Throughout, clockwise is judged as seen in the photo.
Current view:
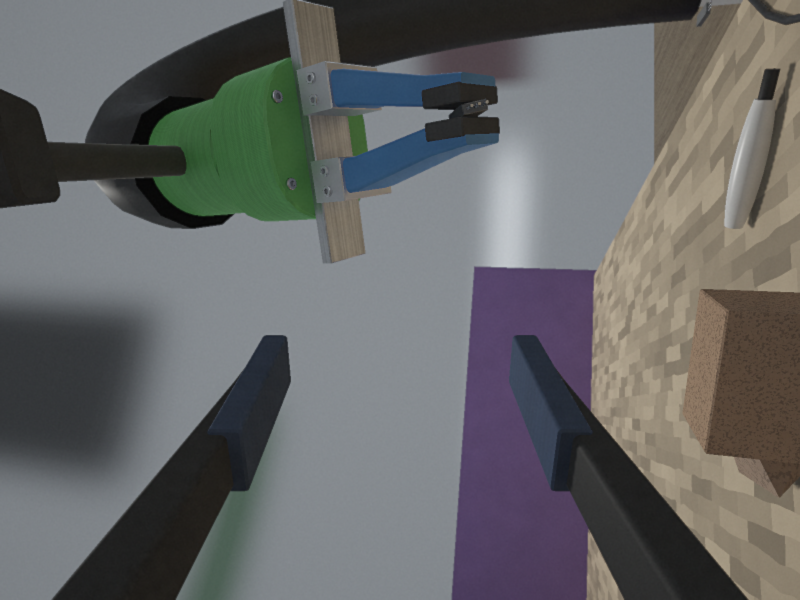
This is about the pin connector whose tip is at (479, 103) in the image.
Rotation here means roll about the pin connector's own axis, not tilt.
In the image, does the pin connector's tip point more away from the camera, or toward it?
Toward
